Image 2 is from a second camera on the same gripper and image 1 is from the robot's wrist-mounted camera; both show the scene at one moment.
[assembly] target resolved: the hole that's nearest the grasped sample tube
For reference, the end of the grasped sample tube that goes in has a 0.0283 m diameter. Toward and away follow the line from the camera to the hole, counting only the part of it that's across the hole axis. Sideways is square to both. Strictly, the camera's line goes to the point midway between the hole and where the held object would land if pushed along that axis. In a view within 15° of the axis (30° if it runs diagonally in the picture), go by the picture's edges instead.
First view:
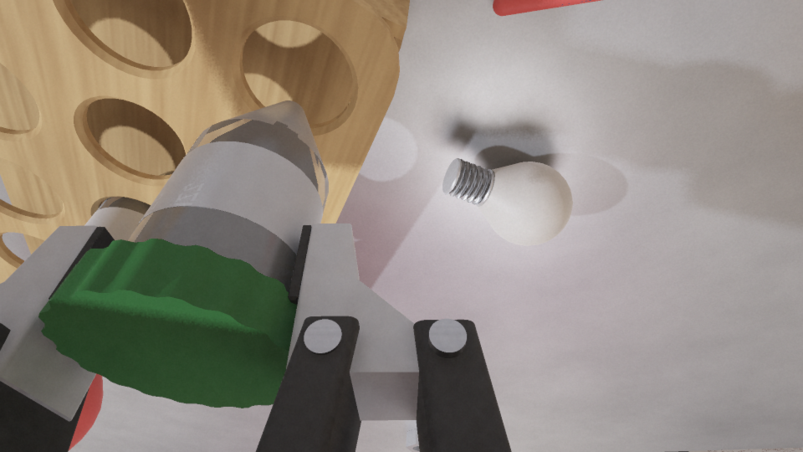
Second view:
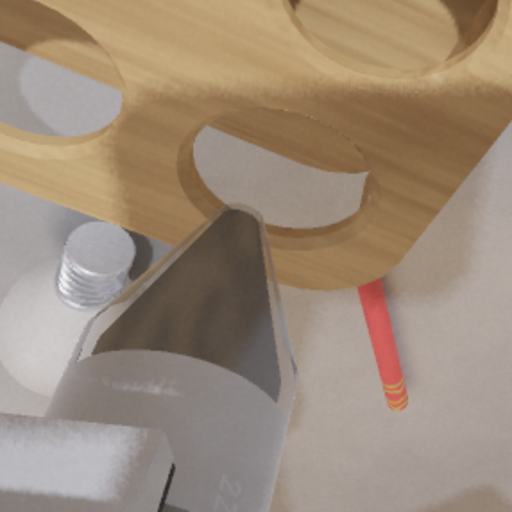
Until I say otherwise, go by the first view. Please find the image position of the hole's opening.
(295, 82)
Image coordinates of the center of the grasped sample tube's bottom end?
(291, 113)
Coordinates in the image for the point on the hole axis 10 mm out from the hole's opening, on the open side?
(285, 102)
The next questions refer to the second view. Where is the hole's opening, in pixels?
(278, 184)
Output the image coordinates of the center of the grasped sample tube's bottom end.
(240, 218)
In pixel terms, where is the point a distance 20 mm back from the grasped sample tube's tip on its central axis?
(202, 329)
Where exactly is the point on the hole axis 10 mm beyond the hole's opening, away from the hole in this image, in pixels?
(264, 232)
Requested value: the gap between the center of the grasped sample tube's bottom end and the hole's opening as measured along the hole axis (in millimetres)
8
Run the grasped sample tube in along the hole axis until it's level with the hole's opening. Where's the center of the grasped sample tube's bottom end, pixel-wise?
(253, 181)
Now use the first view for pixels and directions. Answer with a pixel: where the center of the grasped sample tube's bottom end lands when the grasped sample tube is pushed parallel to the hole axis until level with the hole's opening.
(298, 97)
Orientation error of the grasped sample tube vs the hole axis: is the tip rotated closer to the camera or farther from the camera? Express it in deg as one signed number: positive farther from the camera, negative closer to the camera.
0
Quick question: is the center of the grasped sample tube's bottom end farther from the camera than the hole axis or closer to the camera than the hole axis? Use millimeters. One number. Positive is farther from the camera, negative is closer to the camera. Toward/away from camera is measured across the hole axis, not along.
3
